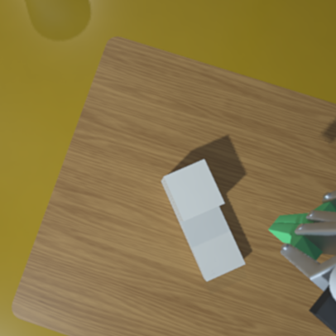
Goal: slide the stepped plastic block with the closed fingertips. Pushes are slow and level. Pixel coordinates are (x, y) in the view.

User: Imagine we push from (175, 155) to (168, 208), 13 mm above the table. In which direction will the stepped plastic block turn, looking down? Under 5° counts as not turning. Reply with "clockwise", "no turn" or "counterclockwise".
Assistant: counterclockwise
